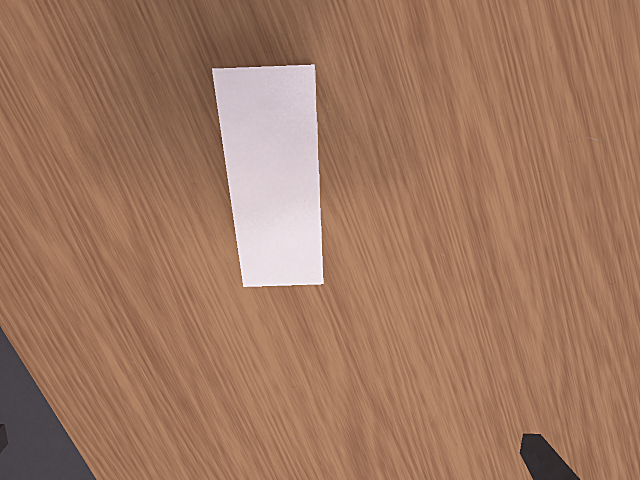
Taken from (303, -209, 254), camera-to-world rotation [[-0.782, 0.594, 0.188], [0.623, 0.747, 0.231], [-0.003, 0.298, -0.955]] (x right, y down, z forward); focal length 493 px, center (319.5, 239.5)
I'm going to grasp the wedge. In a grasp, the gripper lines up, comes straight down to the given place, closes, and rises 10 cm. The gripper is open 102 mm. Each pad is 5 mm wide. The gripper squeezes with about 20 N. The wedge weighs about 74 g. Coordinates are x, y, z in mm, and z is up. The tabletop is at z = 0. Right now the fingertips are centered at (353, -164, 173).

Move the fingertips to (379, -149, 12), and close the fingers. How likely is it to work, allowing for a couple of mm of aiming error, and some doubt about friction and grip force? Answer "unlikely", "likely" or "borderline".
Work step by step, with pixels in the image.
Open fingertips: (182, 272) and (376, 275)
Their height above the table: 12 mm
Way in: clear.
Between the pads: nothing. They close 6 mm short of it.
Answer: unlikely

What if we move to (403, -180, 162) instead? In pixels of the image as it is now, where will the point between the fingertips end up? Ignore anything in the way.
(58, 475)

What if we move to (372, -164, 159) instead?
(208, 439)

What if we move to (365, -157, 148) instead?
(257, 412)

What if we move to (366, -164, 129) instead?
(248, 356)

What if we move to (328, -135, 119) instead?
(407, 337)
